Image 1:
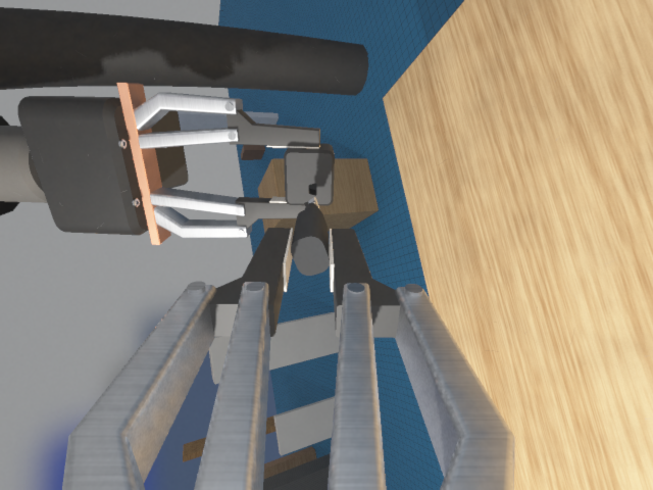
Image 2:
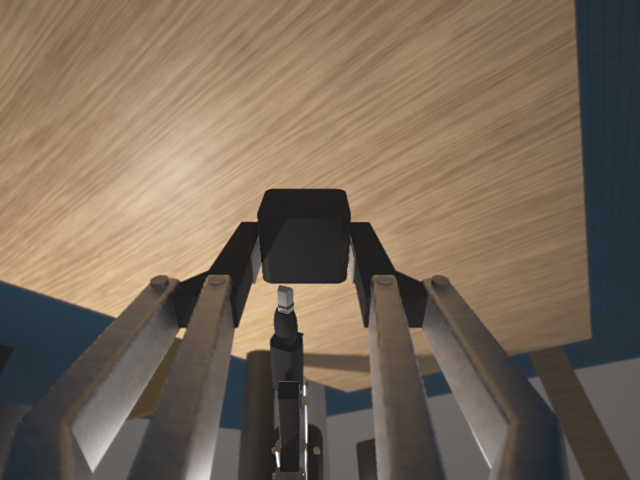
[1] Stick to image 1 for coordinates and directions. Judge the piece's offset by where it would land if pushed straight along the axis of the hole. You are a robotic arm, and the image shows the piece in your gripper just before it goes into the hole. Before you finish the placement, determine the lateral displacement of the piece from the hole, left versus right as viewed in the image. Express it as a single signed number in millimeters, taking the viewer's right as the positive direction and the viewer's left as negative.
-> +1.3 mm
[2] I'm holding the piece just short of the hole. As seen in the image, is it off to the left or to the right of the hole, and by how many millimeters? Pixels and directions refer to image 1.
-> To the right, 1.3 mm
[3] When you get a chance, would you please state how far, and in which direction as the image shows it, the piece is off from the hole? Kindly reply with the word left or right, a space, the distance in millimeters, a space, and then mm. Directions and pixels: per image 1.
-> right 1.3 mm
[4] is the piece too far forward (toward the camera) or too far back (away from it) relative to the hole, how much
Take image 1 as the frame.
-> too far back, 3.8 mm
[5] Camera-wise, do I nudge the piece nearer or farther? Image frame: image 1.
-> nearer
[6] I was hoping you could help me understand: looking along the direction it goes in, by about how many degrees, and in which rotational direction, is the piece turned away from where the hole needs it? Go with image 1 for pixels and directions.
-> 20° counterclockwise
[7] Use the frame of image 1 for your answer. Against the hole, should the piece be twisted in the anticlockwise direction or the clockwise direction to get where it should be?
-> clockwise
